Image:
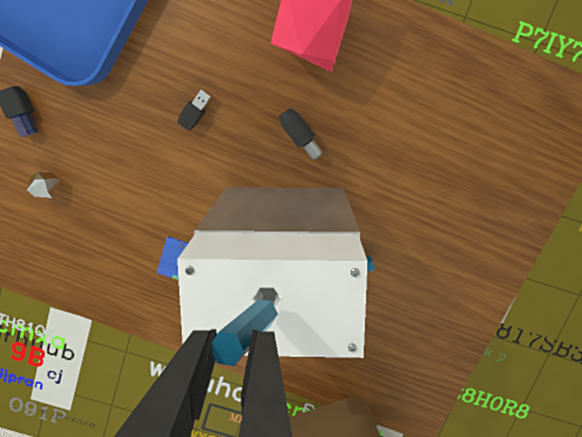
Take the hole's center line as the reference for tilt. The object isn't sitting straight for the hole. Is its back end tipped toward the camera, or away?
Toward
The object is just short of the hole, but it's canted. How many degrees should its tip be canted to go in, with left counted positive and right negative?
+15°
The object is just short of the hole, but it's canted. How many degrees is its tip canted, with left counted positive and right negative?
-15°
